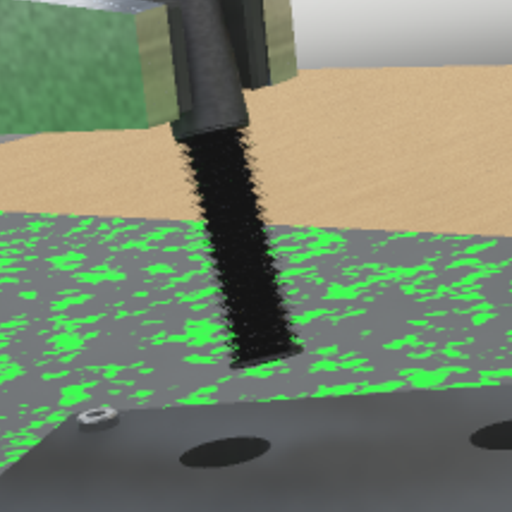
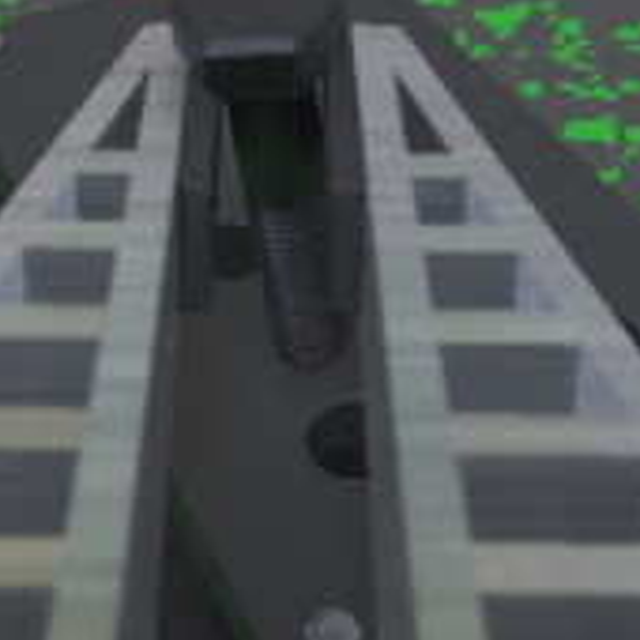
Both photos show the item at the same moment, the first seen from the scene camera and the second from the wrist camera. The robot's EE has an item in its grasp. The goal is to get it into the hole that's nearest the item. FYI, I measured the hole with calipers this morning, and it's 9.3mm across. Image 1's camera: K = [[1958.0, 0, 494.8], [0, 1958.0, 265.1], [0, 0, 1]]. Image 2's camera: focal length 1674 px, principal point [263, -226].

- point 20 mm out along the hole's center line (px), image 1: [194, 260]
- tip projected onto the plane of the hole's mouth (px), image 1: [280, 444]
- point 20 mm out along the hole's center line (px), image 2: [349, 276]
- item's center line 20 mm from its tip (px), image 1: [220, 165]
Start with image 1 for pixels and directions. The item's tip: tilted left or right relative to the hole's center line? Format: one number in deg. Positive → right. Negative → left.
4.4
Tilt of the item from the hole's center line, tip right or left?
right
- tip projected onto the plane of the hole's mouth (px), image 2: [315, 406]
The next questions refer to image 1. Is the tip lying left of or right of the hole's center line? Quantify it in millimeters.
5.5 mm right
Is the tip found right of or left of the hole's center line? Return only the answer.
right
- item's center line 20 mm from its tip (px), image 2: [289, 200]
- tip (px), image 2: [312, 337]
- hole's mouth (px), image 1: [225, 452]
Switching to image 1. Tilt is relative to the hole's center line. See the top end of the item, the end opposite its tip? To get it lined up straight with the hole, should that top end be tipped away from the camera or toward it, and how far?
Toward the camera, 11.2 degrees.
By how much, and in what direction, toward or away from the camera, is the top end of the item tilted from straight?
11.2° away from the camera
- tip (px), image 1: [267, 360]
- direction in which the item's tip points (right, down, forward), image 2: [0.12, 0.80, 0.58]
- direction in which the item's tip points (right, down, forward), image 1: [0.23, 0.97, 0.05]
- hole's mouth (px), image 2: [353, 440]
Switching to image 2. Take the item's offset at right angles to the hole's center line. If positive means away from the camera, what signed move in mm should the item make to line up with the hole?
-4.3 mm
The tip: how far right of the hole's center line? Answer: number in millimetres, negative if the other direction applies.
-3.6
